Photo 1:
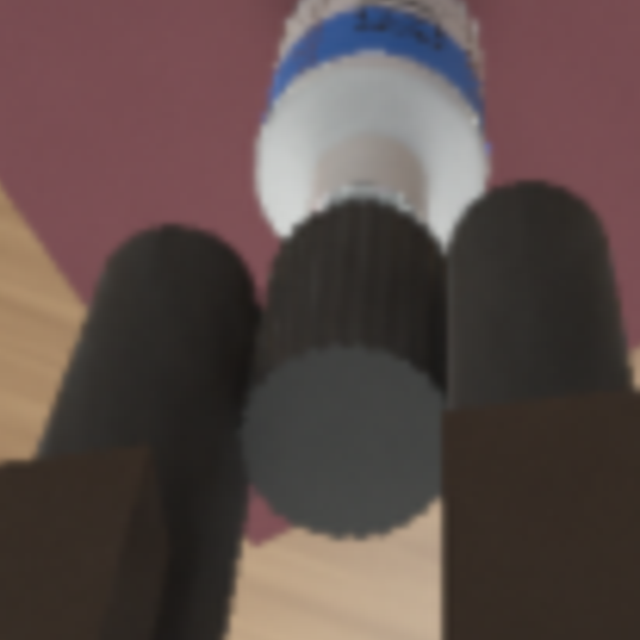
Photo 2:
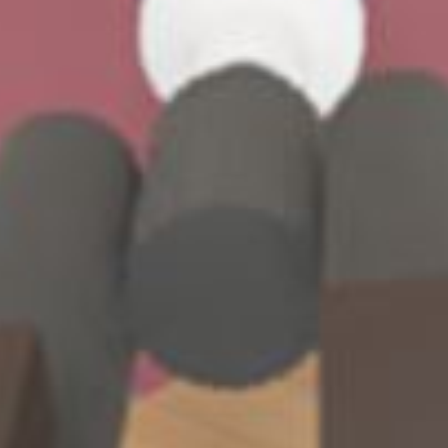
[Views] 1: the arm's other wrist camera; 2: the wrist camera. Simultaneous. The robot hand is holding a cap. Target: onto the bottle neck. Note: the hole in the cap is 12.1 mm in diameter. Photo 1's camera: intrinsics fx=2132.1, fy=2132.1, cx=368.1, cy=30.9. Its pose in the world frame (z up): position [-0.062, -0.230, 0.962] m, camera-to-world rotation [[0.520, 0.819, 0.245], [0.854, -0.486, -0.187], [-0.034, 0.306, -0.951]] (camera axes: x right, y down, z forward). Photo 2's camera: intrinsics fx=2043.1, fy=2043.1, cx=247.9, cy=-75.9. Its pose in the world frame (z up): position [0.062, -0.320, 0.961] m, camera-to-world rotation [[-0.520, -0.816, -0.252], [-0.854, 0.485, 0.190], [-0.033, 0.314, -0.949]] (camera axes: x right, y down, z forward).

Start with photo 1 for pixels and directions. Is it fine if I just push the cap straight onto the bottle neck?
Yes. It's lined up and straight, so push it straight on.
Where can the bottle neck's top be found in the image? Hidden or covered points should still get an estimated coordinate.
[365, 242]
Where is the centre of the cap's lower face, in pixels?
[362, 286]
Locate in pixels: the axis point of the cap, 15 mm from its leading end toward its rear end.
[355, 365]
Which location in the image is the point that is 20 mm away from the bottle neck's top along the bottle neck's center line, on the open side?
[356, 340]
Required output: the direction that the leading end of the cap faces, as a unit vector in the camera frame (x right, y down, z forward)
[0.03, -0.31, 0.95]
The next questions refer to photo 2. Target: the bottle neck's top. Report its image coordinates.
[244, 105]
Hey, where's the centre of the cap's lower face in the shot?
[240, 147]
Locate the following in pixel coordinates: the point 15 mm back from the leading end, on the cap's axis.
[233, 223]
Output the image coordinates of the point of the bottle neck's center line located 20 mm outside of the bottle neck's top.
[236, 199]
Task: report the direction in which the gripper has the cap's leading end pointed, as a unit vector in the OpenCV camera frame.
[0.03, -0.31, 0.95]
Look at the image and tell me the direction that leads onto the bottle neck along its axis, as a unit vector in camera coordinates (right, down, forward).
[0.03, -0.31, 0.95]
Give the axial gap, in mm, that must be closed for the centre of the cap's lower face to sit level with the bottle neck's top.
10 mm
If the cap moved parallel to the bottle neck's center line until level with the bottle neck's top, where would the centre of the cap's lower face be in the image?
[243, 105]
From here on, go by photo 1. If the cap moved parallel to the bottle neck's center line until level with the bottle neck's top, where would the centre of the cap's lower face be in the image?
[365, 242]
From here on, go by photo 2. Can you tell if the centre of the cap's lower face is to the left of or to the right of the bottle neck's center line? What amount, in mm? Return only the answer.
0 mm
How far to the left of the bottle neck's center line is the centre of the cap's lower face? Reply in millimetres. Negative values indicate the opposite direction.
0
